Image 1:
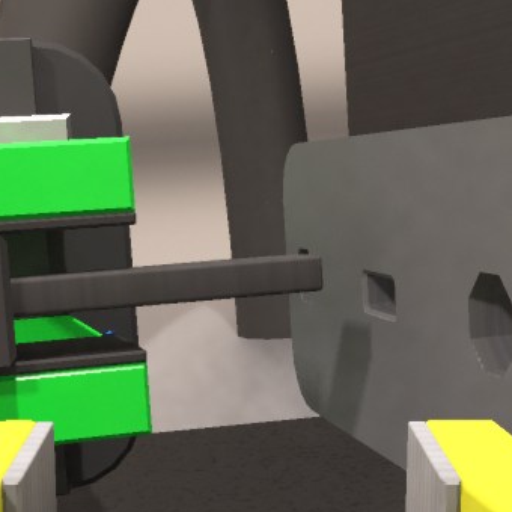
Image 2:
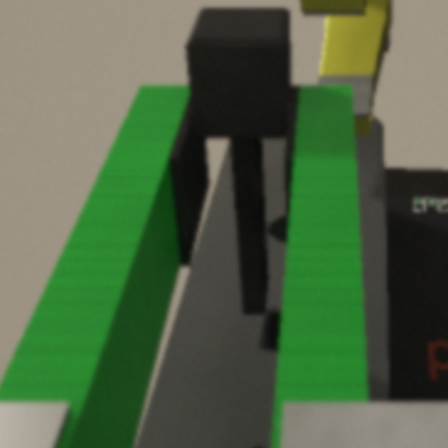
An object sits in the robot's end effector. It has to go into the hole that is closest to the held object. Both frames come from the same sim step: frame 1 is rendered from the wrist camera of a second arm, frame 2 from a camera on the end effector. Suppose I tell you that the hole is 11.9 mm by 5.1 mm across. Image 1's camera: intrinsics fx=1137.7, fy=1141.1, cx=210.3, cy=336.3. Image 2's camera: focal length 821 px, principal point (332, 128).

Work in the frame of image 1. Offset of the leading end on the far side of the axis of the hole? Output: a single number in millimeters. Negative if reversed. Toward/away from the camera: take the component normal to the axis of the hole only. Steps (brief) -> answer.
Image 1: leading end at (309, 271), hole at (378, 295)
Image 2: leading end at (255, 296), hole at (276, 328)
Let g be the gap along the axis, d the offset away from image 1's camera, and s the offset downward in image 1
s ≈ -4.1 mm
In image 1 it looks 9.1 mm out along the axis: 0.94 g + 0.34 d = 9.1
In image 2 it looks 6.6 mm out along the axis: 0.73 g - 0.69 d - 0.01 s = 6.6
Solving: g = 9.5 mm, d = 0.5 mm
Answer: +0.5

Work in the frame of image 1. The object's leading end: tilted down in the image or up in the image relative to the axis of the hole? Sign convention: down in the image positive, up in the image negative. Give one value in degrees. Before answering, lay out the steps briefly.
Leading end at (309, 271)
30 mm back along its center line: (95, 289)
If it were straight, that would be at (95, 291)
The difference has a component of 2.1 px up in the image
At about 7.5 px/mm, that's 2.1 / 7.5 = 0.3 mm
Its rear end leans asin(0.3 / 30) = 1° that way, so its leading end points down in the image
Answer: +1

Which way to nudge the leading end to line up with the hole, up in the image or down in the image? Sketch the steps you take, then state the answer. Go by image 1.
Leading end at (309, 271), hole at (378, 295)
Gap along the axis ≈ 9.5 mm
Pushed straight in, it lands at (374, 265)
Its miss has a component of 29.5 px up in the image
Scale that way ≈ 7.13 px/mm
Offset = 29.5 / 7.13 = 4.1 mm
Answer: Down
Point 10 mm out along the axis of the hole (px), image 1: (310, 301)
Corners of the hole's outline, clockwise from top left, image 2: (268, 308), (291, 309), (286, 349), (261, 348)
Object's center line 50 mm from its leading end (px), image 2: (243, 76)
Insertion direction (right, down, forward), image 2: [-0.01, 0.87, 0.50]
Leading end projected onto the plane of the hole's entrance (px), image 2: (257, 330)
